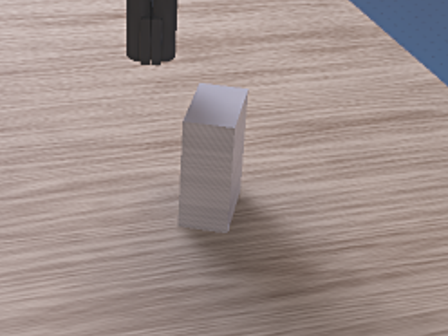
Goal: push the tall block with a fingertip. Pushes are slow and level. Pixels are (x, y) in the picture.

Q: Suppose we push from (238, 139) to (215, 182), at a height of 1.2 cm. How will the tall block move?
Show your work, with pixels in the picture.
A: In the picture, it goes mostly down.
The center of mass is at (213, 157). Projected to the push's height, it's at (211, 189).
The push's line passes through the center of mass.
Pushing down, through the center of mass, slides it with almost no turn.
Answer: It slides along with almost no turn.
